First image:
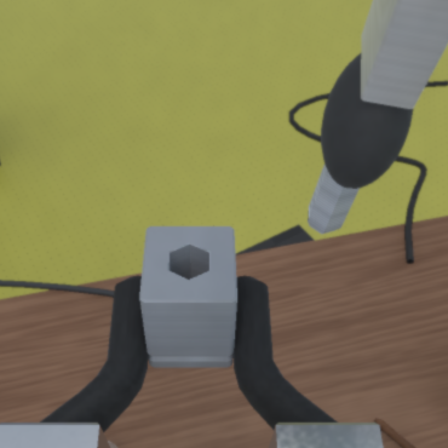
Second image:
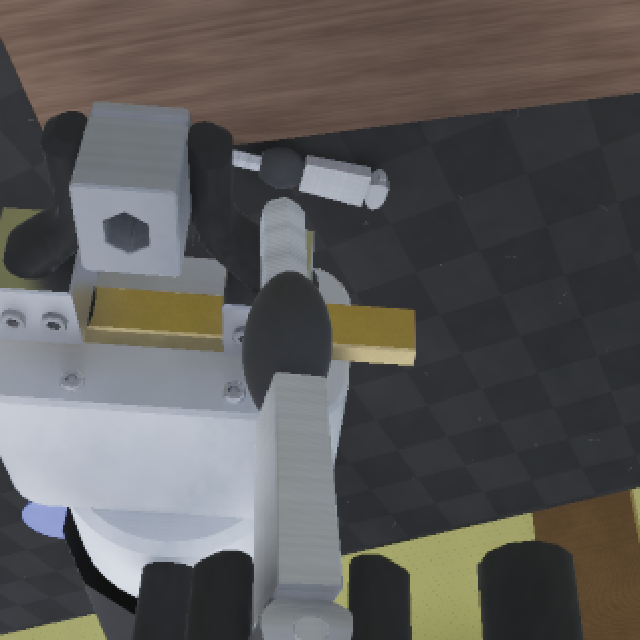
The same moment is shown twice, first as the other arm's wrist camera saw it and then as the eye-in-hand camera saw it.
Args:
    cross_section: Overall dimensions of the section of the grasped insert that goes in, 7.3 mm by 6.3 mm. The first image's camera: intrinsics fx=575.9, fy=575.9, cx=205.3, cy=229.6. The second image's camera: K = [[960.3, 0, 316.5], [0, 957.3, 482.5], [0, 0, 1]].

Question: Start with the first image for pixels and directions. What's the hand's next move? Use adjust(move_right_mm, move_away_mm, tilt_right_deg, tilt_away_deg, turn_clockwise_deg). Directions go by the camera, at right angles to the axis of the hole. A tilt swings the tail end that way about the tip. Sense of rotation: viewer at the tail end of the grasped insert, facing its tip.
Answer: adjust(-23.8, -11.6, -6, 7, -9)
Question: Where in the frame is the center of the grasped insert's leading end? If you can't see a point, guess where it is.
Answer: (322, 222)
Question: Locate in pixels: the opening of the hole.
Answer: (189, 260)
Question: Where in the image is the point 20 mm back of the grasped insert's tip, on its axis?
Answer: (352, 149)
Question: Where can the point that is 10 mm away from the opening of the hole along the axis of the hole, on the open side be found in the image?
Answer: (188, 222)
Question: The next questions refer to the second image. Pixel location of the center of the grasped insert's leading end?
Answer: (281, 209)
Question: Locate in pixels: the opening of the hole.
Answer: (126, 233)
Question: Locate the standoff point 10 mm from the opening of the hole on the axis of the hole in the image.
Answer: (117, 275)
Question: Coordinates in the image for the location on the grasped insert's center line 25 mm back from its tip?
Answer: (286, 339)
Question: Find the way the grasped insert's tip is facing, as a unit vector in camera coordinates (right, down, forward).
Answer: [-0.04, -0.89, 0.46]
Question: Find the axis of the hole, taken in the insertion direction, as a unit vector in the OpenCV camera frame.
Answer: [0.03, -0.82, 0.57]
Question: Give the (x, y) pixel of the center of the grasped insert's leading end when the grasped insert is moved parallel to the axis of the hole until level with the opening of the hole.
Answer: (282, 204)
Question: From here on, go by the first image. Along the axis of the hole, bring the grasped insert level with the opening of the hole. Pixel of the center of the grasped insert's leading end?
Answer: (321, 227)
